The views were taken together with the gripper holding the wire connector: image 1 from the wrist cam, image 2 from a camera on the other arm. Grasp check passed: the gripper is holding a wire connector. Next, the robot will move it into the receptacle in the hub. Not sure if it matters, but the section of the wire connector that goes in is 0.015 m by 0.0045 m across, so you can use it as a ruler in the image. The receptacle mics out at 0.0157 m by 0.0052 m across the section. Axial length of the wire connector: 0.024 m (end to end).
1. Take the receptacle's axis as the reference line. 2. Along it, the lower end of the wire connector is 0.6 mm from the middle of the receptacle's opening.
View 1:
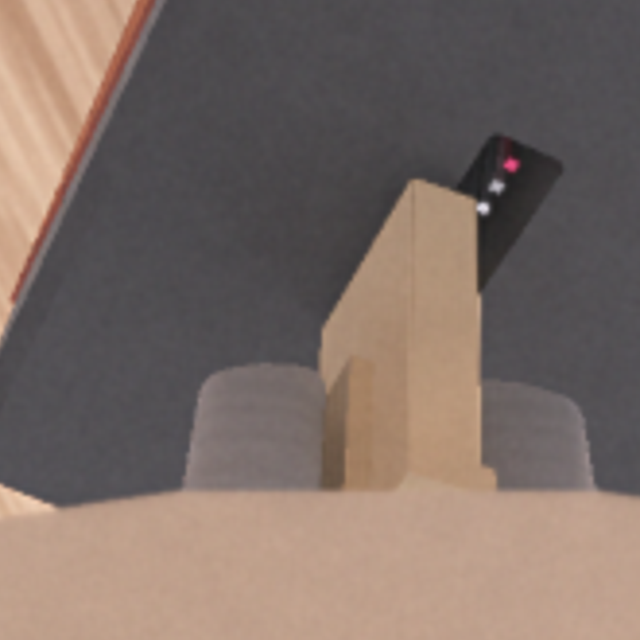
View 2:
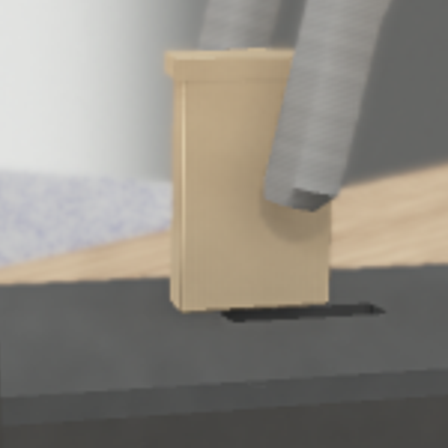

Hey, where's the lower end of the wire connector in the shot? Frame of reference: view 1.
[396, 266]
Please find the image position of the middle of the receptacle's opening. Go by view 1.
[474, 233]
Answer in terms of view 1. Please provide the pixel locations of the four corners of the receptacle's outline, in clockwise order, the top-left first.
[493, 130], [568, 164], [456, 328], [385, 298]
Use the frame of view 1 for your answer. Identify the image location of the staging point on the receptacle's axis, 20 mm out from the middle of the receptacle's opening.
[445, 465]
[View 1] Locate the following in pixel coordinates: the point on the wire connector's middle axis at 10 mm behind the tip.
[393, 380]
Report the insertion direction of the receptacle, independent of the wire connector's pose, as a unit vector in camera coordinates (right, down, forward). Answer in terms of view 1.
[0.12, -0.57, 0.81]
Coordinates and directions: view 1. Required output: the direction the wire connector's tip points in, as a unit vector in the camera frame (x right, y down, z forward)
[0.03, -0.62, 0.79]
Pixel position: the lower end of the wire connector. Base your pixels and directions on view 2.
[249, 302]
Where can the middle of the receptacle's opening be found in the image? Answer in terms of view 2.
[303, 312]
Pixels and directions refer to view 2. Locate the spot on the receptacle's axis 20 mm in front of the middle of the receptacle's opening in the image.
[305, 104]
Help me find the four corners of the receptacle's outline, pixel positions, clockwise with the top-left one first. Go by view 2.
[217, 311], [371, 303], [389, 313], [231, 322]
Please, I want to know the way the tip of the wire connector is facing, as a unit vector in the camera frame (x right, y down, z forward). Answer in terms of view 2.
[-0.02, 0.97, 0.24]
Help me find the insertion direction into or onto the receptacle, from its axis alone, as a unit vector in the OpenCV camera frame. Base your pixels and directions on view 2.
[0.00, 0.99, 0.14]
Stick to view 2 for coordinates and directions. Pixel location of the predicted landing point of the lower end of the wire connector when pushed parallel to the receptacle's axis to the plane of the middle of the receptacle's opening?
[249, 308]
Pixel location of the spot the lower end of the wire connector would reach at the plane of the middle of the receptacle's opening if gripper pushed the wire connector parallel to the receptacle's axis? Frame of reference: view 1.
[397, 260]
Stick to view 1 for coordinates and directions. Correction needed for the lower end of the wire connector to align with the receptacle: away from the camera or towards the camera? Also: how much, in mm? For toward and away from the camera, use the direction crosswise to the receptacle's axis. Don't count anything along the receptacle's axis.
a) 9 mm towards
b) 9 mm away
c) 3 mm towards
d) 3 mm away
c
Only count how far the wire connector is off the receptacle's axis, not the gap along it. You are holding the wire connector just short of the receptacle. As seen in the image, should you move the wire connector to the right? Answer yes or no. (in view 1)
Yes
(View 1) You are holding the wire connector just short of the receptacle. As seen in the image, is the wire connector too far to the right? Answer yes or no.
No
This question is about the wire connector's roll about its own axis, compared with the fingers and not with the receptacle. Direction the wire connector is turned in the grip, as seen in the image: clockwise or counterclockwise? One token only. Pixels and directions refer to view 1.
clockwise
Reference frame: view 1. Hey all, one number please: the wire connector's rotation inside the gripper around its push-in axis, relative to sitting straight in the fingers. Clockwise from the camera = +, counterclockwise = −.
19°
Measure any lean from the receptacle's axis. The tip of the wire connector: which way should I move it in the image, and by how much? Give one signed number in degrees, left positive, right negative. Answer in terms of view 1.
-6°
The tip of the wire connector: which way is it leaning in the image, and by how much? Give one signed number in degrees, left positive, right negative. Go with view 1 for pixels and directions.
6°
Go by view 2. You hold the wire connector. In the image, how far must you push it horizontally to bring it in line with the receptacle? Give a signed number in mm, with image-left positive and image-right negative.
-5 mm
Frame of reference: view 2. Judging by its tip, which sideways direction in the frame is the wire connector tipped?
Left
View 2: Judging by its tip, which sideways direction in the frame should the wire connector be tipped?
Right
